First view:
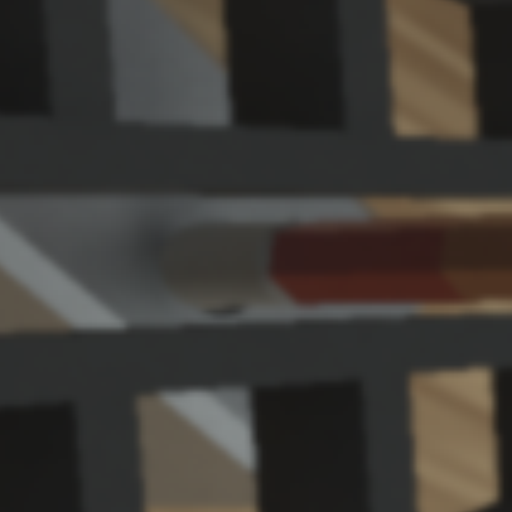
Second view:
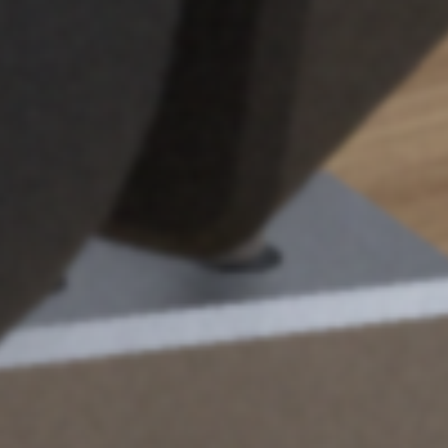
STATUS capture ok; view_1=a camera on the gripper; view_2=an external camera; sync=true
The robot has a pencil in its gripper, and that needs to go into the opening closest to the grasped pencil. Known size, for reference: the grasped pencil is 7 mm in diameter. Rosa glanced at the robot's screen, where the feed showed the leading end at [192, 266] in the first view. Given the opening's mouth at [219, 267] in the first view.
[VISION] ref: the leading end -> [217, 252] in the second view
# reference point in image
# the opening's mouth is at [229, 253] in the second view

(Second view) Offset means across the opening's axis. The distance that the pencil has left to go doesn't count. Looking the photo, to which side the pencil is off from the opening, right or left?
Left

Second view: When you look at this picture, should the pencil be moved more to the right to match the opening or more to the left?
right
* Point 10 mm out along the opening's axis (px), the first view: [294, 260]
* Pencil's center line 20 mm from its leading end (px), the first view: [350, 262]

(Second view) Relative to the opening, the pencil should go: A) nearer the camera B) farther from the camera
B

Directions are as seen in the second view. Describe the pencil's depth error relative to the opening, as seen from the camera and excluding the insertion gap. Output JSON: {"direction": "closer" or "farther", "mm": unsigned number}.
{"direction": "closer", "mm": 3.2}
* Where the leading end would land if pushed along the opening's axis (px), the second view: [215, 267]
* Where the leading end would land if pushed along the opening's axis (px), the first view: [182, 267]
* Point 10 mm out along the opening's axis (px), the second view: [242, 136]
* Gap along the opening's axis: 1.3 mm

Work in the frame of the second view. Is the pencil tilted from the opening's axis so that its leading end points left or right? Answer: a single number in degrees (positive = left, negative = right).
+2

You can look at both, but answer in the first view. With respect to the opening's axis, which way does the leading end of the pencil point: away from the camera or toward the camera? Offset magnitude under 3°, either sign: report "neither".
neither
